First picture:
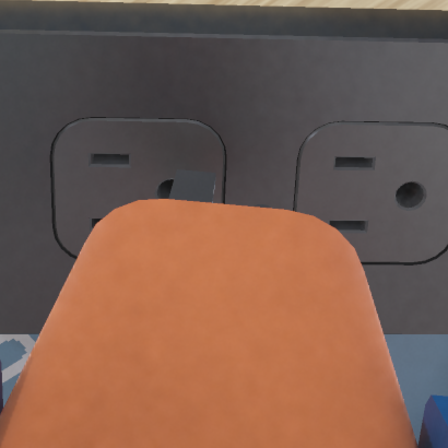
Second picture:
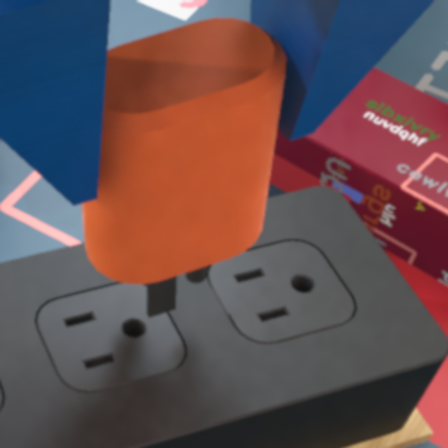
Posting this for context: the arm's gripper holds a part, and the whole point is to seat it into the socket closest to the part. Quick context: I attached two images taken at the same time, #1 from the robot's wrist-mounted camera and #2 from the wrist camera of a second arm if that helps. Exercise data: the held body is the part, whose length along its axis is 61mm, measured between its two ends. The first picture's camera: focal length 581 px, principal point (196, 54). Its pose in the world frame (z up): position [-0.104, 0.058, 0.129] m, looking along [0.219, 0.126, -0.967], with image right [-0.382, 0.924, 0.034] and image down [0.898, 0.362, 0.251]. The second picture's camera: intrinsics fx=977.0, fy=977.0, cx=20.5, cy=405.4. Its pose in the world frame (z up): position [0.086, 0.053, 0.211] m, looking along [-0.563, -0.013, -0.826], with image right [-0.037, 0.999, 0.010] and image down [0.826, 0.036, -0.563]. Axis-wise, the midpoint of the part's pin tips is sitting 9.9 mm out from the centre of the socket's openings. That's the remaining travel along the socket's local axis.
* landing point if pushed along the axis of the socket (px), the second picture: (165, 312)
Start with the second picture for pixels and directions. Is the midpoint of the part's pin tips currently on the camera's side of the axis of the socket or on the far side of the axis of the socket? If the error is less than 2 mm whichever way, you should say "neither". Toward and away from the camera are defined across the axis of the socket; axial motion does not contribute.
far side
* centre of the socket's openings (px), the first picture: (138, 193)
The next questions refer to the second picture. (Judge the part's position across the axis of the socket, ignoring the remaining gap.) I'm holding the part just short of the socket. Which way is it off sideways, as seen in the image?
Right.
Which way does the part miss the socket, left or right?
right
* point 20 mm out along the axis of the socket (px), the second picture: (118, 275)
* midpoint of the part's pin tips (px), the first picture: (225, 212)
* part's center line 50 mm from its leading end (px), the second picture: (177, 112)
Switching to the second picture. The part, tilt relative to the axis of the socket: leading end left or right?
right
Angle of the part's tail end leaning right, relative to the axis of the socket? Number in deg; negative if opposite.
-6
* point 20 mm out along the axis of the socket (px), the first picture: (130, 259)
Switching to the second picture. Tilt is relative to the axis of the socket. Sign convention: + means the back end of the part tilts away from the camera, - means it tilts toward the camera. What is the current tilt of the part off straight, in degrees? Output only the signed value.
-4
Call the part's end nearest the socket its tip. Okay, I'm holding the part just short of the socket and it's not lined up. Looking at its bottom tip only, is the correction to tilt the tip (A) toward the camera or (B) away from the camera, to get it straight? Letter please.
A
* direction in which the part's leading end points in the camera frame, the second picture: [0.11, 0.52, 0.84]
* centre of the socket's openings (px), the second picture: (110, 334)
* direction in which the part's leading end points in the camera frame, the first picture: [0.09, -0.25, 0.96]
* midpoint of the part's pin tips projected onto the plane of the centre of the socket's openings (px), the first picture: (221, 184)
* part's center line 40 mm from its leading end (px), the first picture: (208, 423)
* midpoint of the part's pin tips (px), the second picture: (171, 284)
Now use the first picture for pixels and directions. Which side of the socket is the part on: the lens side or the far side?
the lens side
